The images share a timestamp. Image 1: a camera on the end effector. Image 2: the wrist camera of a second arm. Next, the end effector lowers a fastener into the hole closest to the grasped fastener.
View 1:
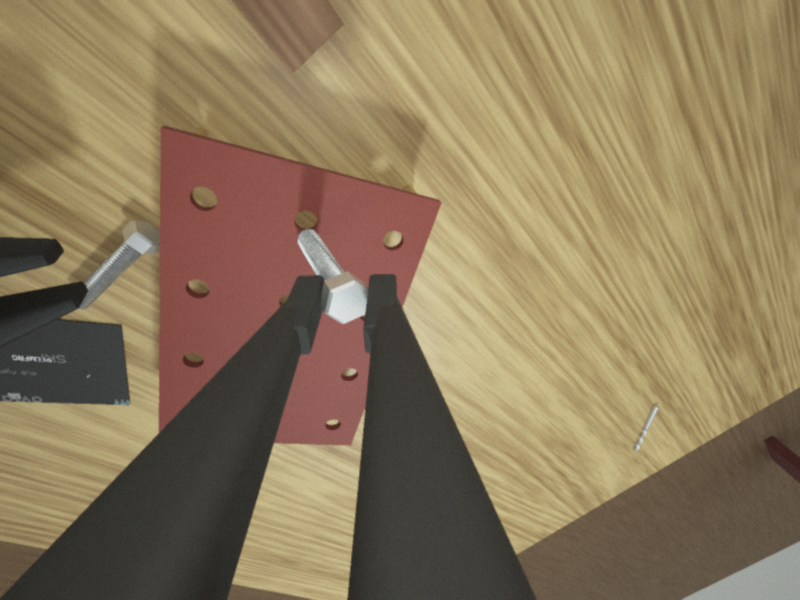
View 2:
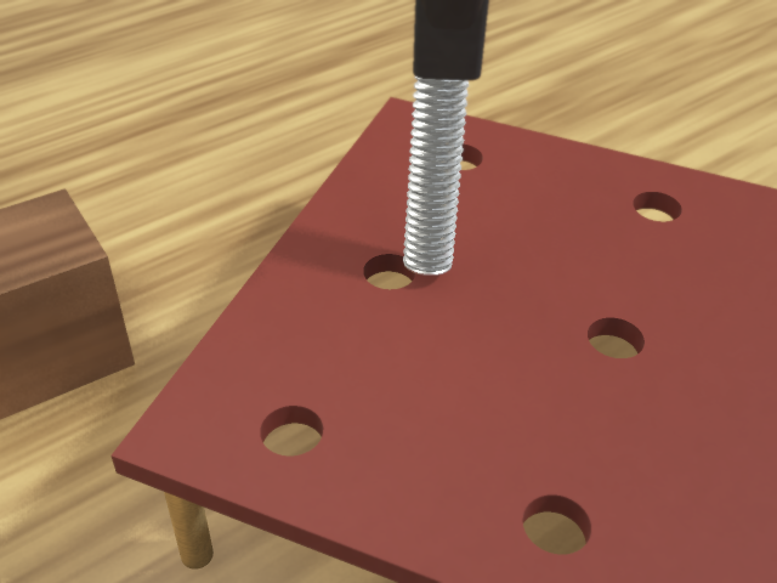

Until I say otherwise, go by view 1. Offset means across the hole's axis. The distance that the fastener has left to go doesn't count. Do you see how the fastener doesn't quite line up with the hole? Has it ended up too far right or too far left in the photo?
It's ended up too far right.
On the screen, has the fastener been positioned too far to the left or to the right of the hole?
It has been positioned too far to the right.
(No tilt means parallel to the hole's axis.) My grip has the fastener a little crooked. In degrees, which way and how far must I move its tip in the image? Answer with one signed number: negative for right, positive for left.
-13.5°
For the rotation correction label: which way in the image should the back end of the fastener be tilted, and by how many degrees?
Left, 13.5°
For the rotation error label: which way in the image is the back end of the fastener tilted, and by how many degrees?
Right, 13.5°
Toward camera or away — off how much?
6 mm away from the camera.
